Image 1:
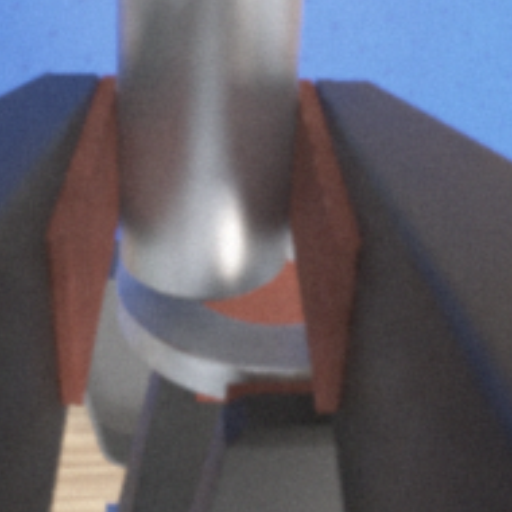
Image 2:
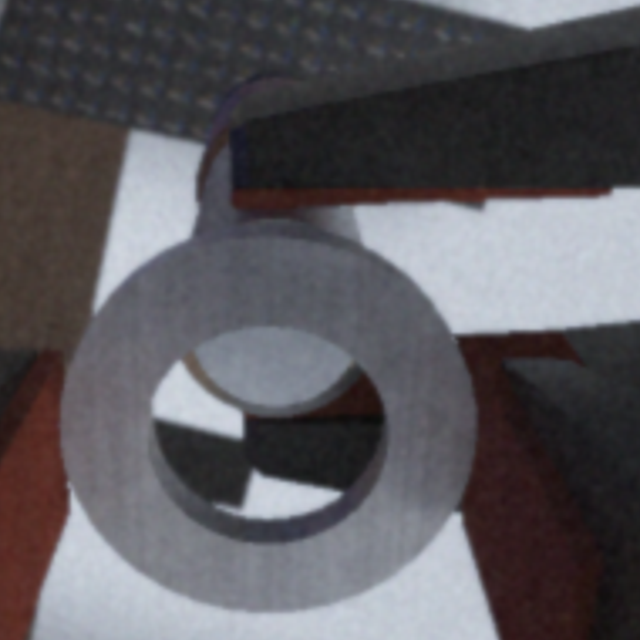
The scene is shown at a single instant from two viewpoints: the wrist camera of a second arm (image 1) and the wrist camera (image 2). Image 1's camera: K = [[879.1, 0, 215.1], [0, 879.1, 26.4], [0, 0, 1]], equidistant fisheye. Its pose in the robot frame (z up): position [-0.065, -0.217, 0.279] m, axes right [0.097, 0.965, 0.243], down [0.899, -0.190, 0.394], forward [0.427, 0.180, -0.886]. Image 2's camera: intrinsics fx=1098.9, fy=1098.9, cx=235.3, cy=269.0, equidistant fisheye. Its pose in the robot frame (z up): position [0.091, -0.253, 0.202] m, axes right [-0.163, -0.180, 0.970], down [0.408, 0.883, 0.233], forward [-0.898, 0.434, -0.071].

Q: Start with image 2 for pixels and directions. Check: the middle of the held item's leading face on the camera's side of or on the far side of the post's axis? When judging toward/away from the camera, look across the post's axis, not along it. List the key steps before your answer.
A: Image 2: leading end at (268, 417), post at (274, 328)
Image 1: leading end at (272, 271), post at (203, 264)
Let g be the gap along the axis, d the offset away from image 2's camera, and s the offset to the right in image 2
s ≈ -0.5 mm
In image 2 it looks 8.3 mm out along the axis: 0.34 g + 0.94 d + 0.01 s = 8.3
In image 1 it looks 0.7 mm out along the axis: 0.84 g - 0.03 d + 0.55 s = 0.7
Solving: g = 1.5 mm, d = 8.3 mm
=> far side
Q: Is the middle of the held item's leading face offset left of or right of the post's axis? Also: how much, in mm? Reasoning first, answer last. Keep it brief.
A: Leading end at (268, 417), post at (274, 328)
Gap along the axis ≈ 1.5 mm
Pushed straight on, it lands at (268, 411)
Its miss has a component of 4.9 px left
Scale that way ≈ 10.85 px/mm
Offset = 4.9 / 10.85 = 0.5 mm
=> left, 0.5 mm
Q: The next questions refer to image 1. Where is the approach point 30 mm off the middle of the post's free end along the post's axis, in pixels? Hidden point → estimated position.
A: (198, 443)
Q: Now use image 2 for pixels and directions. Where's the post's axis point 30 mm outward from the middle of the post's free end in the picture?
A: (273, 484)
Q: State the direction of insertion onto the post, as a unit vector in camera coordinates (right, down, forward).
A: [0.04, -0.29, 0.96]
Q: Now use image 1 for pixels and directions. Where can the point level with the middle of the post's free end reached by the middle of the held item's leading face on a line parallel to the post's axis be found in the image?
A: (272, 261)
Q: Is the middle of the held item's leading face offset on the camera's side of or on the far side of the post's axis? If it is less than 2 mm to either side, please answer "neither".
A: neither
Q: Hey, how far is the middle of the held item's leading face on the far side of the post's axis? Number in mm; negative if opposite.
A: 1.3
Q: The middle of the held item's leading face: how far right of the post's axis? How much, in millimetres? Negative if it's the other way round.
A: 8.2
